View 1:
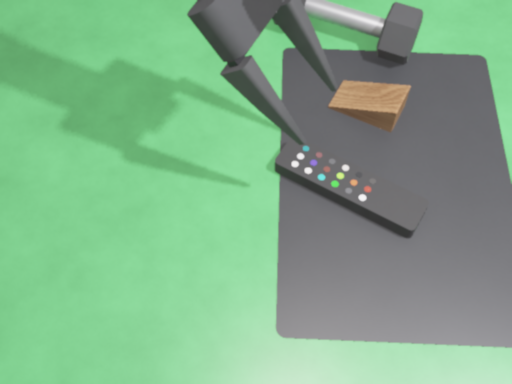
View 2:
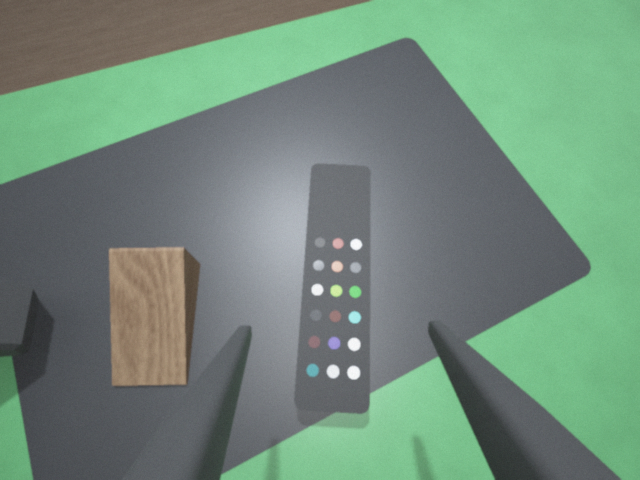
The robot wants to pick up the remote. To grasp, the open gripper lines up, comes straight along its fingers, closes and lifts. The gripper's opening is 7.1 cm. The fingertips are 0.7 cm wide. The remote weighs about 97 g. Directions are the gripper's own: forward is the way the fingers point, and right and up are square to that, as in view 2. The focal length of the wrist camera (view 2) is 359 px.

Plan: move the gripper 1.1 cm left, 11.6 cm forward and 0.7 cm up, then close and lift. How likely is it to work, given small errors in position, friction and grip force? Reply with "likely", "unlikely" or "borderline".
unlikely

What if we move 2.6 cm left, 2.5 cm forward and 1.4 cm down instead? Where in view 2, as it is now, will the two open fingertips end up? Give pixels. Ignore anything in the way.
(208, 328) and (356, 324)

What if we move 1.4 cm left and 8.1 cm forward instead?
(249, 257) and (365, 254)
